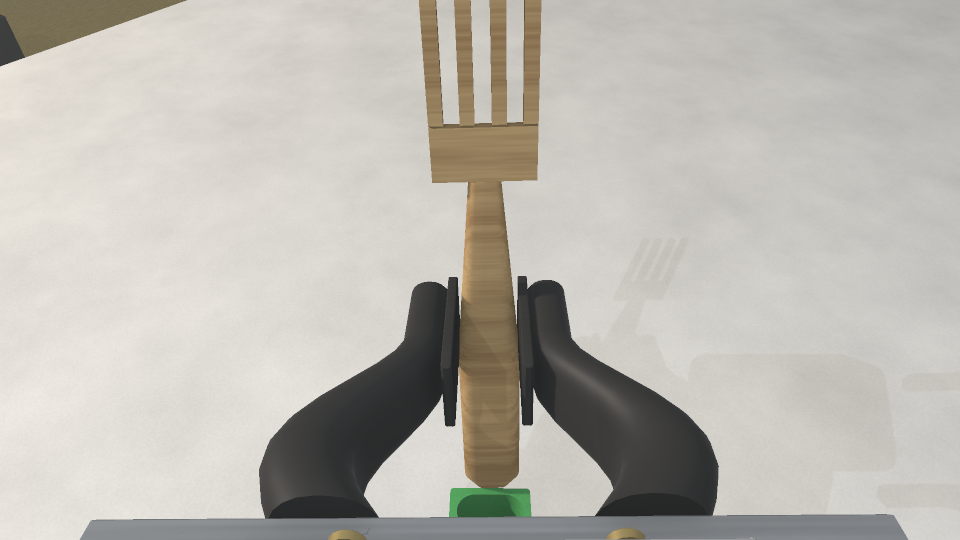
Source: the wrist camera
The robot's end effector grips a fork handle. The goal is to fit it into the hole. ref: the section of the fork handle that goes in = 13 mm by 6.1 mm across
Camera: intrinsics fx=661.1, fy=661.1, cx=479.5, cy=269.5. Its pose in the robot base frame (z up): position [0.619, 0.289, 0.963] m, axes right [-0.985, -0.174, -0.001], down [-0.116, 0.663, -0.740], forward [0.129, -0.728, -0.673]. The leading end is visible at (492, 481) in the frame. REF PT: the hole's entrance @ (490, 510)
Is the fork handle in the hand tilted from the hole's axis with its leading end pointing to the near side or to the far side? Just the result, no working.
Near side
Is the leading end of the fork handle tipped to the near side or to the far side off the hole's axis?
Near side
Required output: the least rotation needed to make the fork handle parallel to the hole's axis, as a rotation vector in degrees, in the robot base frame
[-4, -2, 0]
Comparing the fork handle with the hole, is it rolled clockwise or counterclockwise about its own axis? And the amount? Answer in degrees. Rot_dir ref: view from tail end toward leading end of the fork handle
1 degree counterclockwise
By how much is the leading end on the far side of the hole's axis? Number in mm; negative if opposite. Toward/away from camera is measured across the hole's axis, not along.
+8
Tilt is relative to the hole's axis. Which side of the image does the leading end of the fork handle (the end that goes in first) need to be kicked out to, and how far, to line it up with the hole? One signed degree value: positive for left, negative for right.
2°
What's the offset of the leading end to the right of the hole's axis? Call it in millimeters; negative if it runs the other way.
0
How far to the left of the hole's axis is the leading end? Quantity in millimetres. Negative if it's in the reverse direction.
0
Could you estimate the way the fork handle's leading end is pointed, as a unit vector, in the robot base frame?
[-0.05, 0.15, -0.99]
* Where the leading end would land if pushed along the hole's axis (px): (492, 482)
